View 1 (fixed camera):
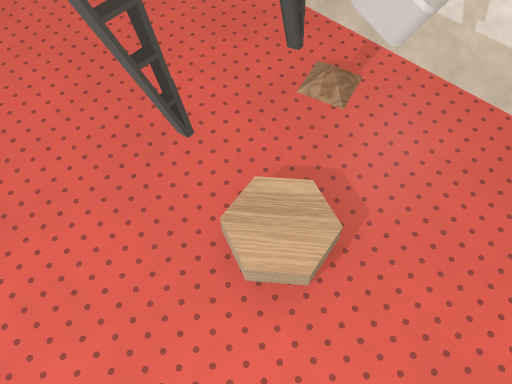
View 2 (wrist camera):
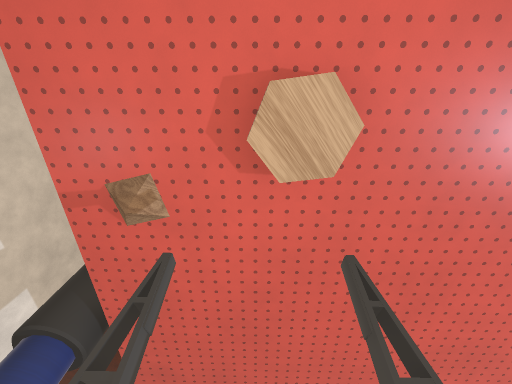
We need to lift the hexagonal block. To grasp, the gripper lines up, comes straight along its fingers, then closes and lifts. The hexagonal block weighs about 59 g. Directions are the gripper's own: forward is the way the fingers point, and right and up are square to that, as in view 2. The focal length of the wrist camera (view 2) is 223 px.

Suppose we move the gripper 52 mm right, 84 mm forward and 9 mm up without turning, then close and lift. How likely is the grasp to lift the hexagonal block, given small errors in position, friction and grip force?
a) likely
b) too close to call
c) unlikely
c

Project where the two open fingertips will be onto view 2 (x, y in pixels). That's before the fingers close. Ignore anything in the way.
(261, 170) and (378, 171)

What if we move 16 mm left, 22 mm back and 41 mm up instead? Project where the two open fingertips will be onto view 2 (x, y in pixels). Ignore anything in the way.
(98, 242) and (343, 246)

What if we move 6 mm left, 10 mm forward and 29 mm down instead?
(180, 269) and (320, 272)
